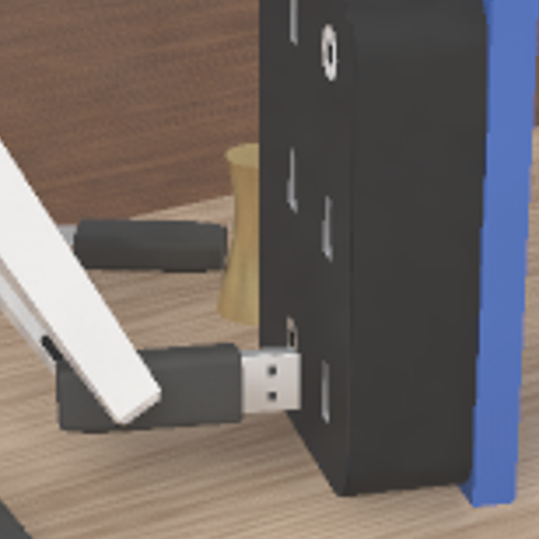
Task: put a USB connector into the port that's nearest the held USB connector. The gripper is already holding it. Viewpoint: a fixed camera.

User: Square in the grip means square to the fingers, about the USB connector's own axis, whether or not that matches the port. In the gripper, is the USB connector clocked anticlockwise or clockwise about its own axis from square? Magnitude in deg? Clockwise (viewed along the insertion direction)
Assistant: Unclear from this view: probably between 34.0 degrees clockwise and 6.0 degrees clockwise. A closer look or another angle would help.
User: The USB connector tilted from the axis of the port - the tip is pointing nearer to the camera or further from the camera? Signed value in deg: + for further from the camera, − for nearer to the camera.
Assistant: -2.5
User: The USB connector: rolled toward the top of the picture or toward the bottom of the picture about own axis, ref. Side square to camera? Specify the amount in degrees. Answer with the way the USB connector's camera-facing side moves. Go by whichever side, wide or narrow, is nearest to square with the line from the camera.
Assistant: Hard to tell from this view: probably between 6.0 degrees down and 34.0 degrees down. I'd look again from closer, or from another side.
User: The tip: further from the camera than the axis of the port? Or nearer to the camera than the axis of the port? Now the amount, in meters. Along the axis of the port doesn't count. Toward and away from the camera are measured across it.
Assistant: Unclear from this view: probably between 0.012 m nearer and 0.001 m further. I'd look again from closer, or from another side.
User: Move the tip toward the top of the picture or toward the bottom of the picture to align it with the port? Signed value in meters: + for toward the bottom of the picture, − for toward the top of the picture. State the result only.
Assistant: 0.003
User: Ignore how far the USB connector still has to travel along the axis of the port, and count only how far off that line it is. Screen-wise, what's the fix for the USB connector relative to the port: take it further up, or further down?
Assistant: Take it further down on the screen.
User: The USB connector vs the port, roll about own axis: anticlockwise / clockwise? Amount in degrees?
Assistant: Hard to tell from this view: probably between 5.0 degrees clockwise and 23.0 degrees anticlockwise. A closer look or another angle would help.
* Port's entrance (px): (325, 391)
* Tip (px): (297, 378)
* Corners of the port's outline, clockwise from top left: (323, 358), (329, 368), (328, 424), (322, 414)
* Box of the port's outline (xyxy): [322, 358, 329, 424]
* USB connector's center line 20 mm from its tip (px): (199, 385)
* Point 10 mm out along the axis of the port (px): (278, 396)
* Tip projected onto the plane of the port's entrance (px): (331, 374)
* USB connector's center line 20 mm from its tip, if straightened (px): (200, 388)
